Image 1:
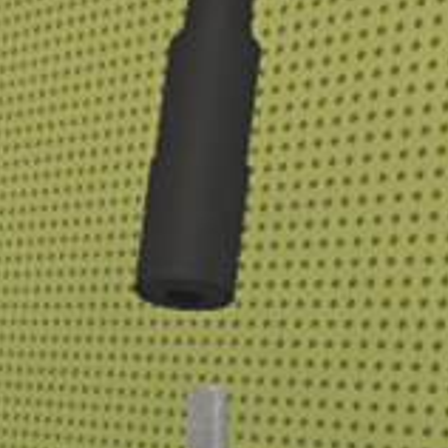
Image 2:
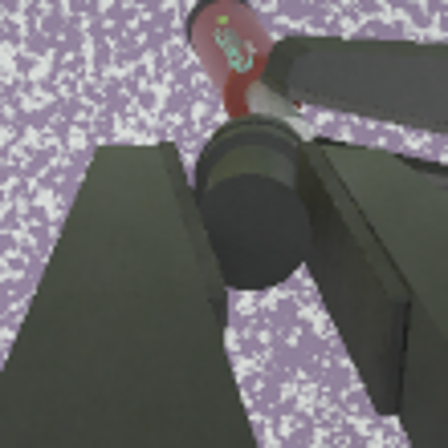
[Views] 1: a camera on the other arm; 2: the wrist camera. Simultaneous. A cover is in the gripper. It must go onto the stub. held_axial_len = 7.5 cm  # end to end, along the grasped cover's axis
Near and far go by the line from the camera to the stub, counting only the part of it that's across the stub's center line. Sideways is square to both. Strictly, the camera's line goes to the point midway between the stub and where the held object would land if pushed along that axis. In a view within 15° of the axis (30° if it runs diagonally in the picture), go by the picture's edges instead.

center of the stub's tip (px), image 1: (207, 386)
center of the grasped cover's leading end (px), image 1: (183, 297)
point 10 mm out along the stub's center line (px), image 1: (207, 307)
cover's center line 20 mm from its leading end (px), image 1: (202, 150)
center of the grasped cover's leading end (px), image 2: (255, 168)
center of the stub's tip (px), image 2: (291, 138)
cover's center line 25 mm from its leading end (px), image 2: (254, 184)
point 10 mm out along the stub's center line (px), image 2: (304, 159)
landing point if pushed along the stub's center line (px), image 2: (242, 144)
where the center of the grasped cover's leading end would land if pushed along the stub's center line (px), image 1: (184, 387)
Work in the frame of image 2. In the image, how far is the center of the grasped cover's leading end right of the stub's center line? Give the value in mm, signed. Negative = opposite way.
-5.7
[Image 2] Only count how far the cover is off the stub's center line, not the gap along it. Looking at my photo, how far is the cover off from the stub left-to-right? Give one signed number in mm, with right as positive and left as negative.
-5.7 mm
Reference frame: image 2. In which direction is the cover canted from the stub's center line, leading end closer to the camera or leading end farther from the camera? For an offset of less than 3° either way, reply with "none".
farther
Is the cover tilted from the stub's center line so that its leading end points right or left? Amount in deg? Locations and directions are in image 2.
1° right
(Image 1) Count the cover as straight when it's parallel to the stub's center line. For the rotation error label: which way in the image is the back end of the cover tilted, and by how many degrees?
Right, 7°
